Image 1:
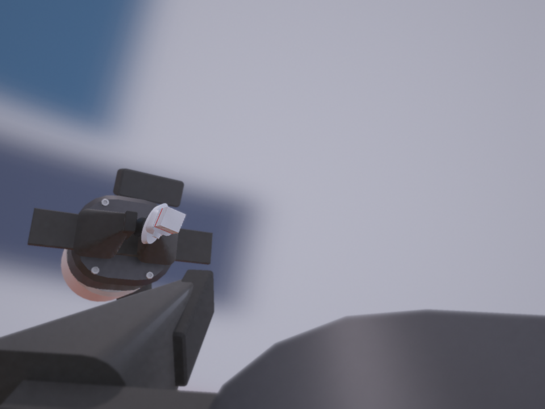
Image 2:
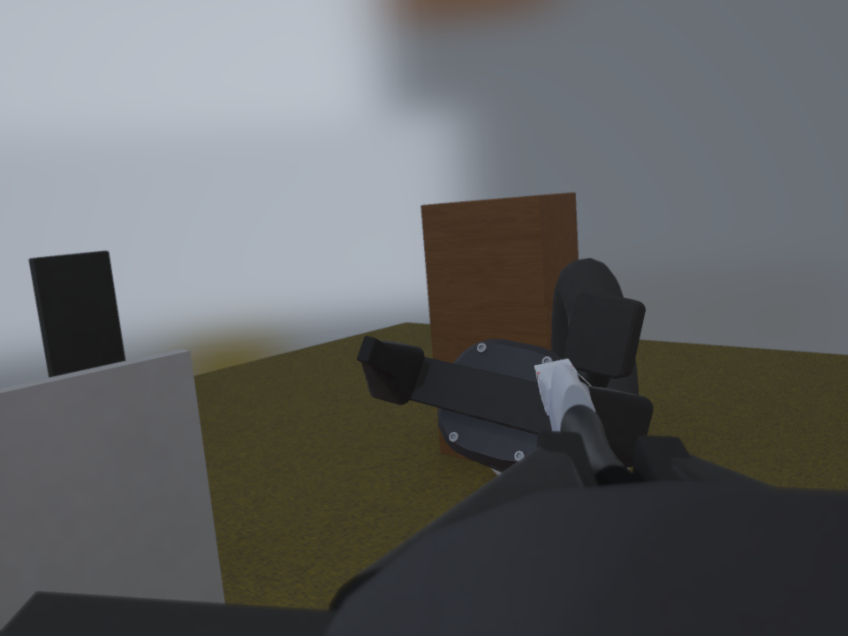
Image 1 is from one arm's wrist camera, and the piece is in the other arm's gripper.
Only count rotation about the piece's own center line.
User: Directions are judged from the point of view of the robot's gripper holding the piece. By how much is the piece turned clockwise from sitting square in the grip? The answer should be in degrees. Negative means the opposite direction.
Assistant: -15

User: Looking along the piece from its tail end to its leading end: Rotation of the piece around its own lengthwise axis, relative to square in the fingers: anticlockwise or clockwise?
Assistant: anticlockwise

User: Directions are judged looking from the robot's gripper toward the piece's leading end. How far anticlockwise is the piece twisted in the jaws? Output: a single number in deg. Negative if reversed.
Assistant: +15

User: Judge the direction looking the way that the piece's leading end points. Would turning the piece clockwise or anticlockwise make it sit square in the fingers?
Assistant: clockwise
